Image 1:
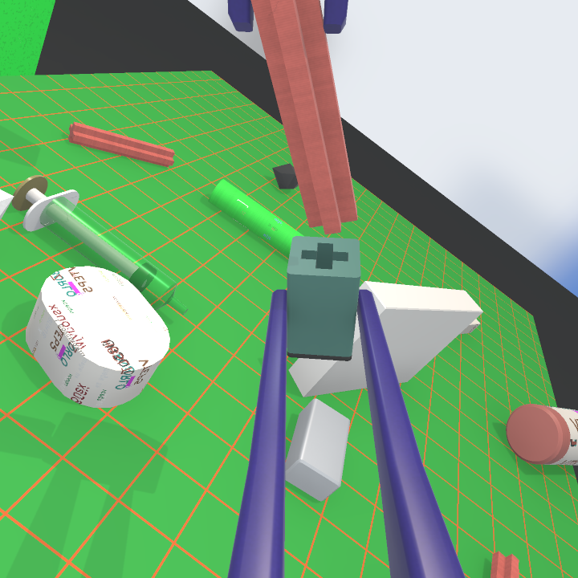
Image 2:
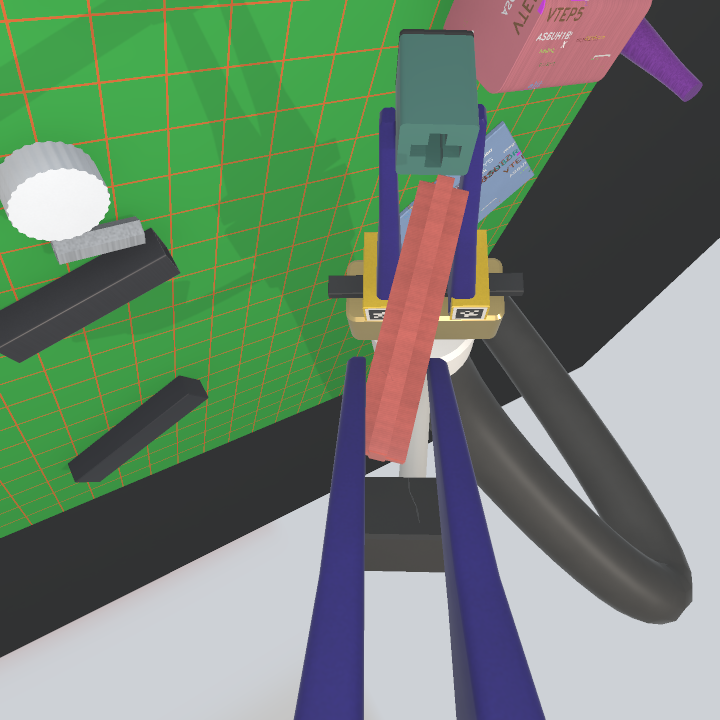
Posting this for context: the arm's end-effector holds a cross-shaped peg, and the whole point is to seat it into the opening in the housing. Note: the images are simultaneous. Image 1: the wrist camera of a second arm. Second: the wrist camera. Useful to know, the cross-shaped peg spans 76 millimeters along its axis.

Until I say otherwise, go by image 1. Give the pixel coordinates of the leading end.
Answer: (333, 220)
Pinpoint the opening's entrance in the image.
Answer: (324, 255)
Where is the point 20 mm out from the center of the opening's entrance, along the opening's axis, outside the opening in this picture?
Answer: (327, 195)
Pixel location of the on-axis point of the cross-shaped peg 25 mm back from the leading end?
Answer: (316, 139)
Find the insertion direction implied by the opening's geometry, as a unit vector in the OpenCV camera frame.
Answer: [-0.01, 0.80, 0.60]
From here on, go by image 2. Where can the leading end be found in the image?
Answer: (443, 189)
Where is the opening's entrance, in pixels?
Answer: (435, 151)
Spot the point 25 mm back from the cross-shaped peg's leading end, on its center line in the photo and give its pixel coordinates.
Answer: (423, 270)
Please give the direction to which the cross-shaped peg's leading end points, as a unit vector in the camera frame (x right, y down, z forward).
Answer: [0.25, -0.93, 0.26]
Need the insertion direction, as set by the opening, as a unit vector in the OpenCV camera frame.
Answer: [0.02, -0.94, 0.34]
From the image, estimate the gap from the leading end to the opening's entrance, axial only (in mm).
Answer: 12.4 mm
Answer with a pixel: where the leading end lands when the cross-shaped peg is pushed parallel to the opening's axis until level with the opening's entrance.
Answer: (442, 152)
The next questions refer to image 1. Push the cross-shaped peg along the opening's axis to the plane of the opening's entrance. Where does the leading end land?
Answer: (331, 256)
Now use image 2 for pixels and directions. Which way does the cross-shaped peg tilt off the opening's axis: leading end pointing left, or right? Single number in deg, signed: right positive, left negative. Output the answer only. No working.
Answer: 14
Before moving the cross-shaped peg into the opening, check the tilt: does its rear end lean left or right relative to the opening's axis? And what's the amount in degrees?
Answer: left, 14 degrees
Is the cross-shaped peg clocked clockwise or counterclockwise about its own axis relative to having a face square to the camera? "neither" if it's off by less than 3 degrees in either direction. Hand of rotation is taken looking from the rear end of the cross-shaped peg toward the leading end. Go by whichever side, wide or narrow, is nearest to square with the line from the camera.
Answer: neither
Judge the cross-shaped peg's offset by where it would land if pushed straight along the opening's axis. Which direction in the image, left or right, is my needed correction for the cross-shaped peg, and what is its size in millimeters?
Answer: Left, 1.9 mm
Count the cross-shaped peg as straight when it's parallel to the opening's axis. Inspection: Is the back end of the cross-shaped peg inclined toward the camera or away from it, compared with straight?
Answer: The back end is inclined 3° away from the camera.
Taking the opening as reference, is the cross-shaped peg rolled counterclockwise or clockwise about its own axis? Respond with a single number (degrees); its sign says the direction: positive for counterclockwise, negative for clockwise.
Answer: 0
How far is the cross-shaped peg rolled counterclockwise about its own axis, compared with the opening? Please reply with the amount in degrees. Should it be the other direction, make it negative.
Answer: 0
